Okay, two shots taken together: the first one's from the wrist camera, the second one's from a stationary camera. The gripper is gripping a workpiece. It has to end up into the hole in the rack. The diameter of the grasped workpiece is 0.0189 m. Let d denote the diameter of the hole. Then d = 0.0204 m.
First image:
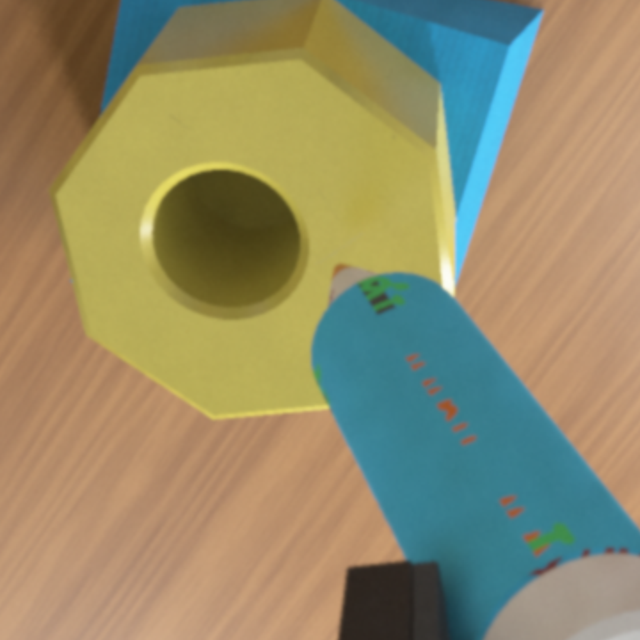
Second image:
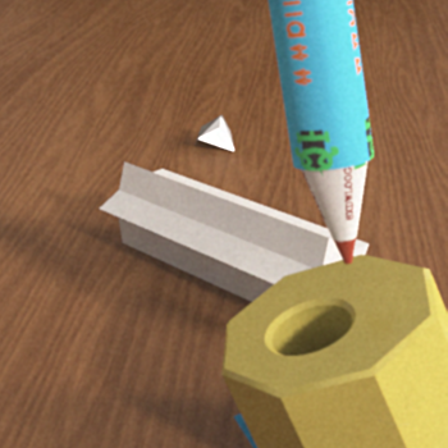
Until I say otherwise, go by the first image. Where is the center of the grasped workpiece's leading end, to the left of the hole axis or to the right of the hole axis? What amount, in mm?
right, 15.6 mm

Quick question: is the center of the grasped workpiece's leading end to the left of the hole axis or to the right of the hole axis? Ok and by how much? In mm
right, 15.6 mm
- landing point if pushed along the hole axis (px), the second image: (359, 290)
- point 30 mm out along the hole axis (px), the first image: (187, 340)
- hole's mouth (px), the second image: (309, 326)
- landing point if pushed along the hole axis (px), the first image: (345, 246)
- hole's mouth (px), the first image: (224, 243)
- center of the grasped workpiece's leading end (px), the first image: (340, 270)
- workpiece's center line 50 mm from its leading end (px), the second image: (319, 64)

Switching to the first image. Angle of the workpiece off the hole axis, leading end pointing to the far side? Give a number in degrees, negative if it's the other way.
+7
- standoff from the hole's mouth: 8.3 mm
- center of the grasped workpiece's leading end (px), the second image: (348, 262)
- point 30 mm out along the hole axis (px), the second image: (263, 225)
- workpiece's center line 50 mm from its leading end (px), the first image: (450, 440)
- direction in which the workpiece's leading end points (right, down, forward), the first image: [-0.30, -0.43, 0.85]

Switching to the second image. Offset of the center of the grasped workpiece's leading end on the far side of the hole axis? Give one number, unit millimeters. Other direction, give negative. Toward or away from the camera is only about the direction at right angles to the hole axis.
+7.2

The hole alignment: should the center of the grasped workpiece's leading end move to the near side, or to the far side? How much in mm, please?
near side, 7.2 mm
